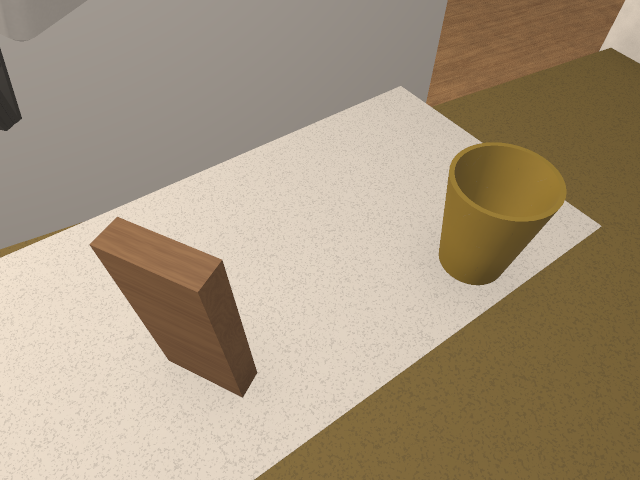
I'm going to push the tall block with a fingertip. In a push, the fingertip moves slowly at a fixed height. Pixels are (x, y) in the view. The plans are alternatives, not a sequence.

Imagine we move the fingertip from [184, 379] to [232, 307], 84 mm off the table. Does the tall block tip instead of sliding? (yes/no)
yes

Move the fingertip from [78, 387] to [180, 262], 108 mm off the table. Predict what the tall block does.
It starts to tip over.
